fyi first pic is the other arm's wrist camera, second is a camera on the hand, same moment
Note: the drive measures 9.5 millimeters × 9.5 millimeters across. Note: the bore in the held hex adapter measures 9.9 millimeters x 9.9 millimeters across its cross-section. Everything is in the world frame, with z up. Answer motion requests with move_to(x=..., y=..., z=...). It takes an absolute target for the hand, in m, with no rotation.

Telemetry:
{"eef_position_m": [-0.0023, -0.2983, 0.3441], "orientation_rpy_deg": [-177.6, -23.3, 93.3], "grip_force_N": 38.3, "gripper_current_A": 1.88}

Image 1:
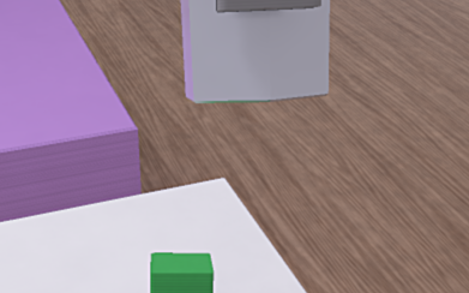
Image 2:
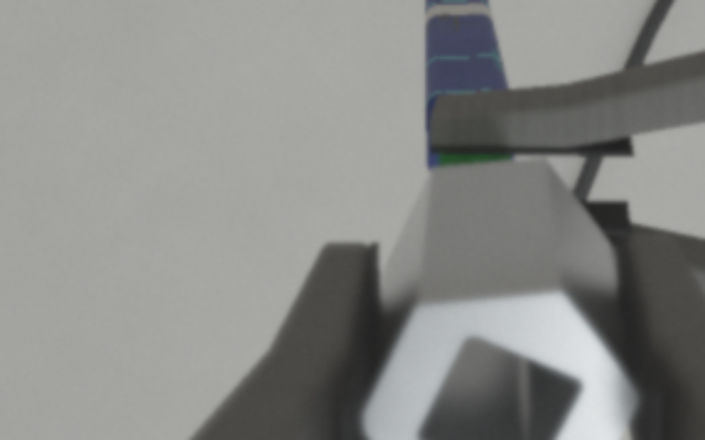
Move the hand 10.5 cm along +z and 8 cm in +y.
move_to(x=-0.0023, y=-0.2183, z=0.4491)
